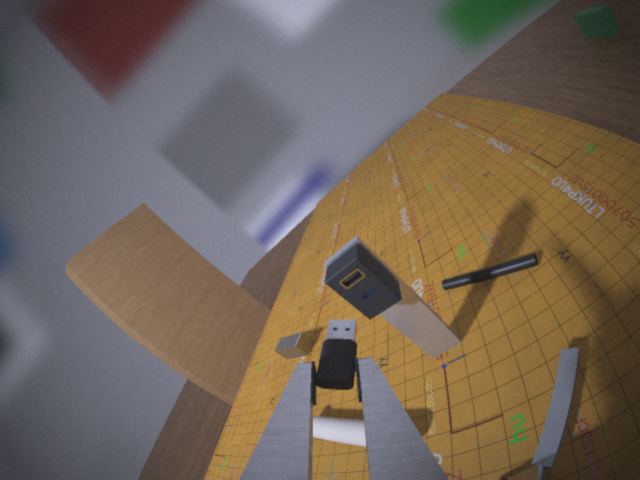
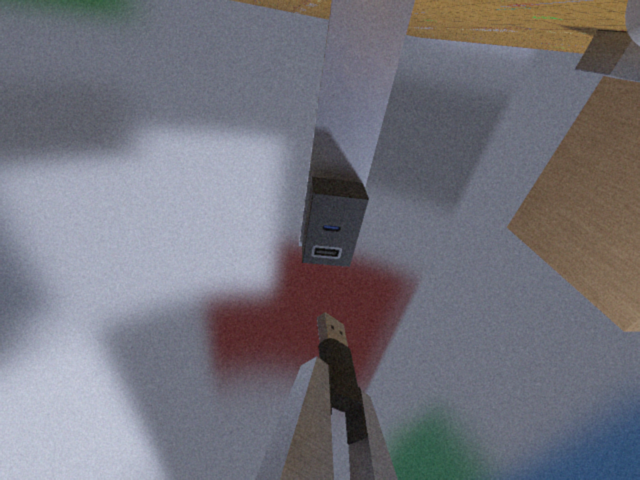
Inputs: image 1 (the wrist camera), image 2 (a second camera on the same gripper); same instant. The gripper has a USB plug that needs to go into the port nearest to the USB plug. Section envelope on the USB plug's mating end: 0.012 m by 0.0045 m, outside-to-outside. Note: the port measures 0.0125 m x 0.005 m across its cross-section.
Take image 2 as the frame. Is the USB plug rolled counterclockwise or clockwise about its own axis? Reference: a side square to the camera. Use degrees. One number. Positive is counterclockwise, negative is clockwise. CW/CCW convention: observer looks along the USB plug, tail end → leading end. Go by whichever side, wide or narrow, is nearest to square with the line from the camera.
34
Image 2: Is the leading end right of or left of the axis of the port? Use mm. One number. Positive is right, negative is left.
-1.2
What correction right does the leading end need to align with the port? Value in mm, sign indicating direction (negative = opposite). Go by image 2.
1.2
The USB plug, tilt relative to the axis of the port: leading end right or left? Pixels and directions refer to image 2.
Left
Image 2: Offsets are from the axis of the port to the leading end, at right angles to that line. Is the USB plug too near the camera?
No
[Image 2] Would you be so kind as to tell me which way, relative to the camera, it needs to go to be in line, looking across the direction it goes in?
Toward the camera
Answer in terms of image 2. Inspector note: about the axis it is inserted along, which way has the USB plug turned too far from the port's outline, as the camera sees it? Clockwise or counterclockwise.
clockwise
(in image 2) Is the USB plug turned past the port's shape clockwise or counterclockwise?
clockwise
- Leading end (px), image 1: [342, 322]
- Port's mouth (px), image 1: [352, 279]
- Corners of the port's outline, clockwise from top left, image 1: [341, 282], [357, 270], [363, 275], [347, 287]
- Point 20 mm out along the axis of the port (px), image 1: [351, 302]
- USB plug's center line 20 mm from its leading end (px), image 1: [337, 359]
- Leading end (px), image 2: [330, 320]
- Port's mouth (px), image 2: [326, 252]
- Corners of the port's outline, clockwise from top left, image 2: [315, 247], [339, 249], [337, 257], [313, 255]
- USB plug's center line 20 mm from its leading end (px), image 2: [337, 368]
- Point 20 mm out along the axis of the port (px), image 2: [329, 280]
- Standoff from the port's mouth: 38.0 mm
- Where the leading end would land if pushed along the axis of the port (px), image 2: [324, 259]
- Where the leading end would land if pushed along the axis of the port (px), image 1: [346, 273]
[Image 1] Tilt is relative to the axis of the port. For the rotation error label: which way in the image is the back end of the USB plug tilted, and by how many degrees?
Left, 2°
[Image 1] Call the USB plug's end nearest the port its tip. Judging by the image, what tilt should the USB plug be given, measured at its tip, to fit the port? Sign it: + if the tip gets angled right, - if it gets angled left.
-2°
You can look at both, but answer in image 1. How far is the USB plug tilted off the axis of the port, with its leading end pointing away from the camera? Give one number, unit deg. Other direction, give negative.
-2
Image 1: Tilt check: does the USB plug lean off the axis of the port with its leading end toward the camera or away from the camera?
Toward
